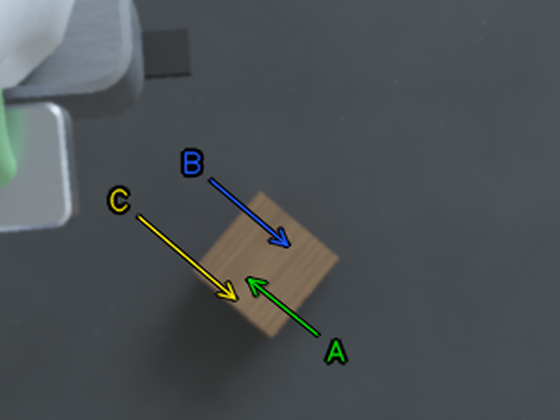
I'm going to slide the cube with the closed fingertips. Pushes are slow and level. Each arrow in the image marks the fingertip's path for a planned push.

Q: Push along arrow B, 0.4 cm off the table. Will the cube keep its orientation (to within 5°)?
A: No.
